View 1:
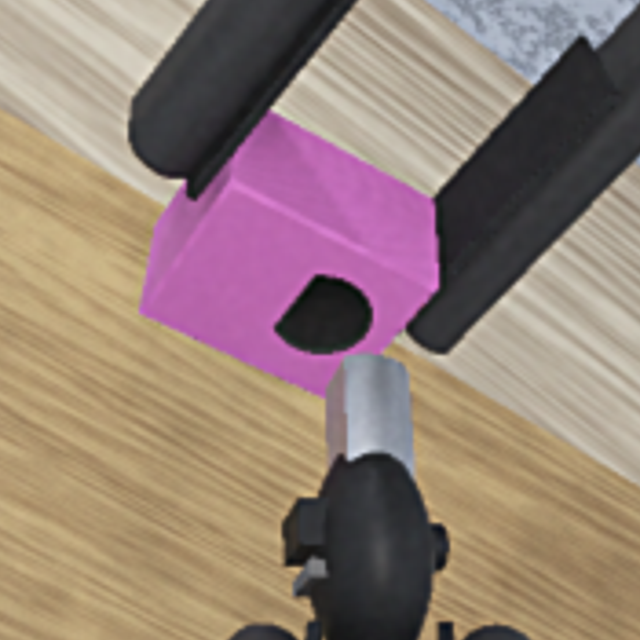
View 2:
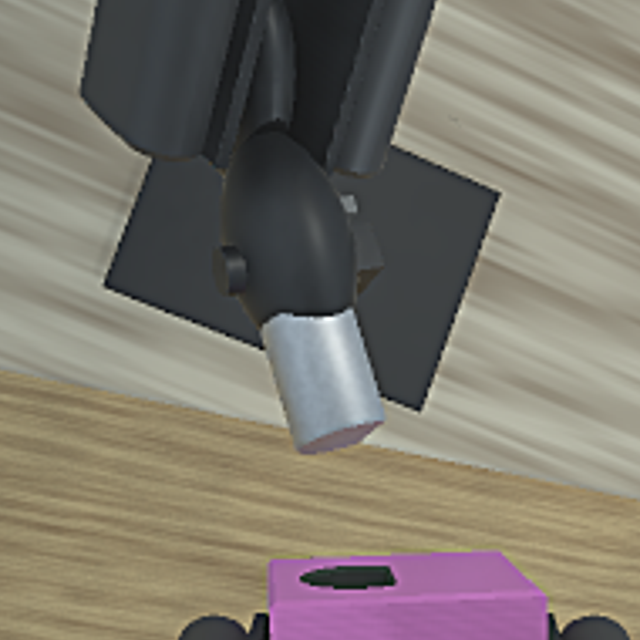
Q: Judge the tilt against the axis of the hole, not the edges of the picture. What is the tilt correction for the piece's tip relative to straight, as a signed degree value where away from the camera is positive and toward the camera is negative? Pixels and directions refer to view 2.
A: +17°

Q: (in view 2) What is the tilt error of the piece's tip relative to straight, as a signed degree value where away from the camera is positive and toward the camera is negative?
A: -17°

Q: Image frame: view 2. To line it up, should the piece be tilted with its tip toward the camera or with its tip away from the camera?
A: Tilt it 17° with its tip away from the camera.

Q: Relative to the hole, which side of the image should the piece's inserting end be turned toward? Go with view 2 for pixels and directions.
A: Left

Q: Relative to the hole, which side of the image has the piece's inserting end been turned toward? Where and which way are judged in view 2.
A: Right

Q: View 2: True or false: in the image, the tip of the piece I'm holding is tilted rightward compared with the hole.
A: True

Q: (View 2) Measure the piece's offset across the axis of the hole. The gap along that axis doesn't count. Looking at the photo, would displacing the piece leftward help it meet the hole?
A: No

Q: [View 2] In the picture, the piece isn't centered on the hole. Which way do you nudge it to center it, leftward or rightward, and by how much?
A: Rightward, 0.9 mm

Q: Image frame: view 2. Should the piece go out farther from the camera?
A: Yes

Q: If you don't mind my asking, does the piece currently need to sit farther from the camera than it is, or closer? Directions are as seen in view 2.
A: farther
